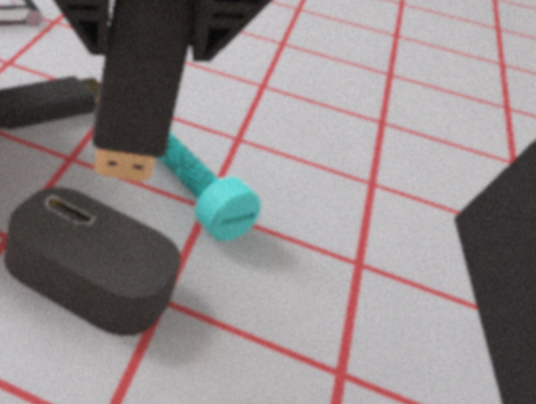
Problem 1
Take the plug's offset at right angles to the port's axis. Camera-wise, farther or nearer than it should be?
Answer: Nearer
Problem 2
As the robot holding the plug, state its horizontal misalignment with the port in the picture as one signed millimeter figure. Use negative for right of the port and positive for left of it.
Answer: -12.1 mm
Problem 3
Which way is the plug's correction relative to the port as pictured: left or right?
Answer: Left
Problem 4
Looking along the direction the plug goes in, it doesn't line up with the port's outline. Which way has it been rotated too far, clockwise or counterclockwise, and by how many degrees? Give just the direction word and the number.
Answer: counterclockwise 28
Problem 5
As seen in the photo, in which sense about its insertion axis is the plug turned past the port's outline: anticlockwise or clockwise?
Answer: anticlockwise
